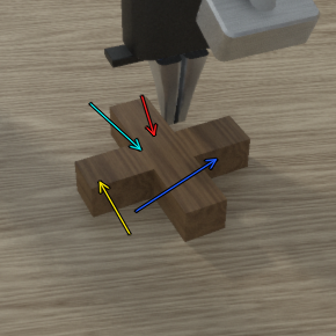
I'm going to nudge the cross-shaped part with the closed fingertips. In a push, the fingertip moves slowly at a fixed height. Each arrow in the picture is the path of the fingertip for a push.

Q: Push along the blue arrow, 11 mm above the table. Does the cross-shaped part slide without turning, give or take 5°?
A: No
